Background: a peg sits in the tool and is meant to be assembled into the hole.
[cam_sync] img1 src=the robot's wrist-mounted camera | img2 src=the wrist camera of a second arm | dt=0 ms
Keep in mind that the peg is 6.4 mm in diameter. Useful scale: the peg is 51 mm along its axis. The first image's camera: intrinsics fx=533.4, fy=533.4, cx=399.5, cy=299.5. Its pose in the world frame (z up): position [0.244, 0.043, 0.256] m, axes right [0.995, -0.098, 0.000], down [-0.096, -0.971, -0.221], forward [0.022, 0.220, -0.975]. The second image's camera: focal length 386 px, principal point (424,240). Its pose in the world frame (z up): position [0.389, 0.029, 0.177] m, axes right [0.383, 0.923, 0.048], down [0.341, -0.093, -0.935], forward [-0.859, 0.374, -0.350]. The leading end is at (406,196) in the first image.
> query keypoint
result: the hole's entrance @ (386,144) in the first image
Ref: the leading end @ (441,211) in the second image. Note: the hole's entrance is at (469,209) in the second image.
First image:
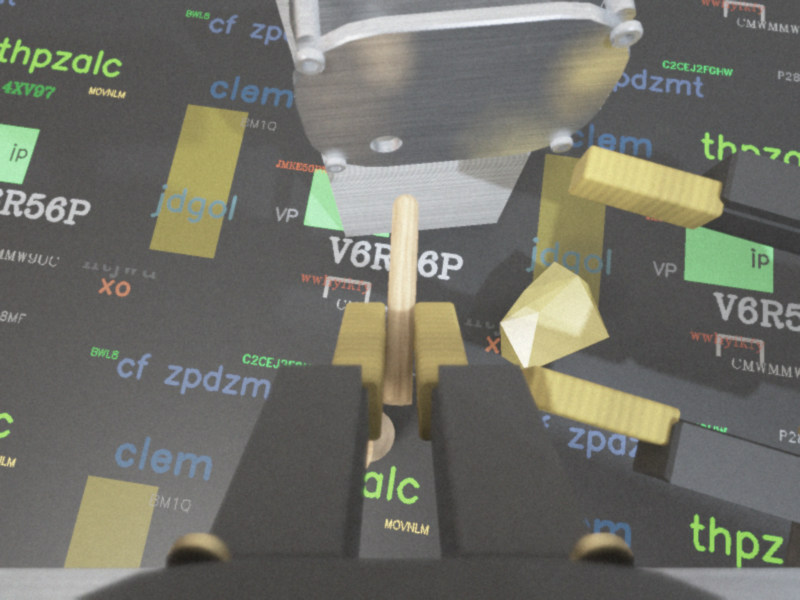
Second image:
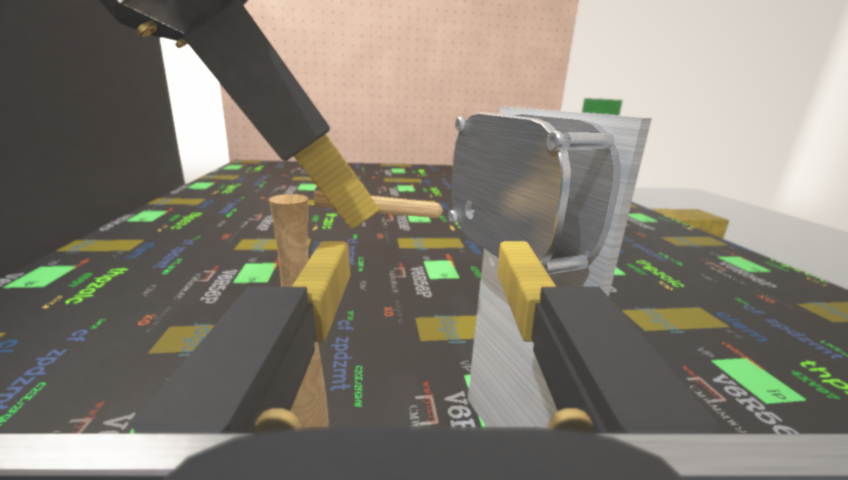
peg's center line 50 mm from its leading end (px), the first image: (397,399)
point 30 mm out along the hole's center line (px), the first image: (397,256)
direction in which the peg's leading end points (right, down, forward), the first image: [0.04, -0.94, 0.34]
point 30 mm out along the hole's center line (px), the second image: (404,214)
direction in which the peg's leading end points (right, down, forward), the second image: [0.95, 0.07, 0.29]
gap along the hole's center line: 0.0152 m
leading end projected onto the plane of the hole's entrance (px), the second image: (474,208)
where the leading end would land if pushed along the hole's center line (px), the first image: (400,140)
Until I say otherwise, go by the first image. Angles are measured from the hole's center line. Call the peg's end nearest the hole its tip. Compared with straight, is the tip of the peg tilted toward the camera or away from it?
The tip is tilted 8° away from the camera.
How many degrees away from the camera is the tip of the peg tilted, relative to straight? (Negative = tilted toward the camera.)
8°
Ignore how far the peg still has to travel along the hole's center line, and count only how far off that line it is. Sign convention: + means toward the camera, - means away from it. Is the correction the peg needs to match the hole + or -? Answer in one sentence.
The correction is -.
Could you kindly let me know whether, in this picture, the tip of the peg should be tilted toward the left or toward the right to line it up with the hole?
The tip should be tilted toward the left.
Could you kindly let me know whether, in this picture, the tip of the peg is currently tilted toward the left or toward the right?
The tip is tilted toward the right.
